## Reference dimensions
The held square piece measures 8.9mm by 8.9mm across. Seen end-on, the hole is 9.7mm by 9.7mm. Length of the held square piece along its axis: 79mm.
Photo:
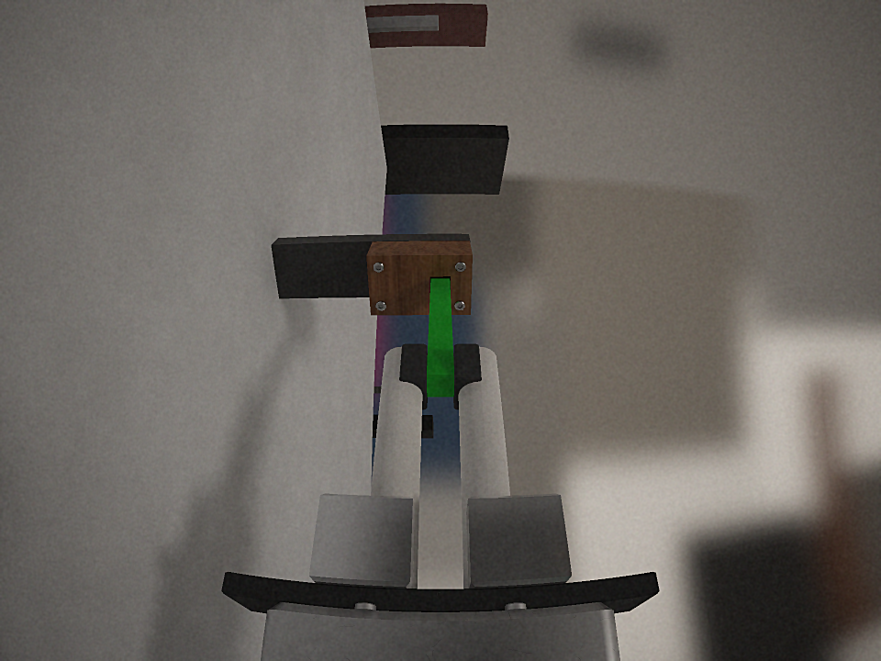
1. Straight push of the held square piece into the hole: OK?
Yes. It's lined up and straight, so push it straight in.
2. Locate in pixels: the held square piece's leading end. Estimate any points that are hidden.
(440, 287)
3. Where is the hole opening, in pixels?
(440, 286)
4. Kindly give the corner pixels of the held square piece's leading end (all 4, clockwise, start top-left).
(430, 278), (449, 278), (449, 295), (431, 295)
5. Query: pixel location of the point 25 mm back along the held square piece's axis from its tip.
(440, 311)
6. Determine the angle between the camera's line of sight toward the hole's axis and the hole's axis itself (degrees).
23.4 degrees
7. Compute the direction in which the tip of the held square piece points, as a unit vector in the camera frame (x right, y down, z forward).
[0.00, -0.49, 0.87]
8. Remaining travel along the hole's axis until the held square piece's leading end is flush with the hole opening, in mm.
1.1 mm
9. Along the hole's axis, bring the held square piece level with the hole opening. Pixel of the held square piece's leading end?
(440, 286)
